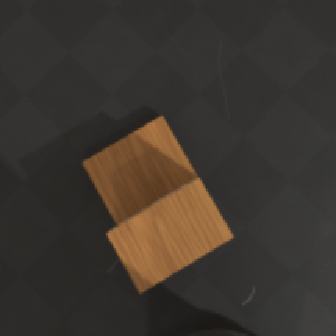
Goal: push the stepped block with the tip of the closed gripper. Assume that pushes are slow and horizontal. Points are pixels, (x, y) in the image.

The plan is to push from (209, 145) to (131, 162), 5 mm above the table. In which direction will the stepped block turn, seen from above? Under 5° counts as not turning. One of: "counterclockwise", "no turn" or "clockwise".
counterclockwise
